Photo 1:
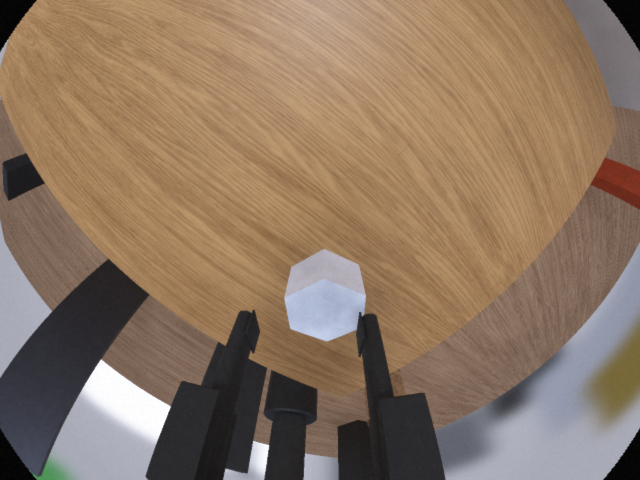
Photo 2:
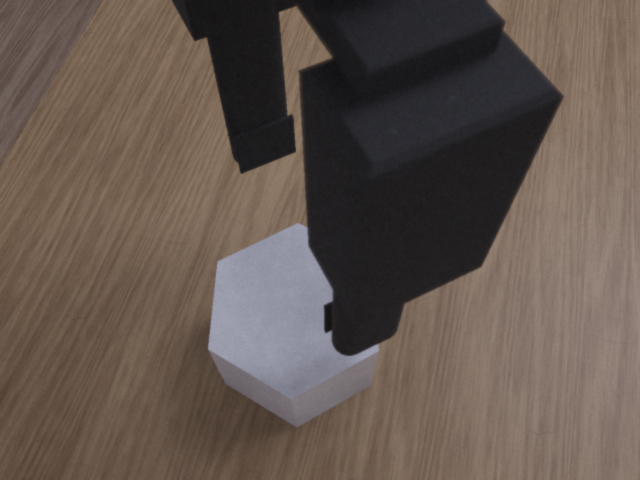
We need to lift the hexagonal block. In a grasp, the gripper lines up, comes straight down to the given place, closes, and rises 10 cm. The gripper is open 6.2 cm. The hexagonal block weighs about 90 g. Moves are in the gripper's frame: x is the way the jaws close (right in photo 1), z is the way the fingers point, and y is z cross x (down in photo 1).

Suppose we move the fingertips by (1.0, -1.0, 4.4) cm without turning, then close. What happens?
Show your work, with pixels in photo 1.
Open fingertips: (282, 269) and (365, 270)
Their height above the table: 1.4 cm
Way in: clear.
The fingers overlap it by 2.4 cm from their tips.
Width at the pads: 5.4 cm
Once gripped, the pads press on it head-on.
Weight: about 90 g
Center of mass: (325, 296), 2.1 cm horizontally from the middle of where it's gripped
The pads can hold that.
Answer: It's held firmly, and lifts cleanly.

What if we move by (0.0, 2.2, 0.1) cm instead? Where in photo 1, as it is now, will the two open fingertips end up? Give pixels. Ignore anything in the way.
(263, 341) and (354, 343)

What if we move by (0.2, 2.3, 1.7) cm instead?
(270, 325) and (354, 326)

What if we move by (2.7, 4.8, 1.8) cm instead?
(305, 346) and (381, 344)

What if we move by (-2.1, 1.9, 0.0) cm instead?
(234, 336) and (323, 342)
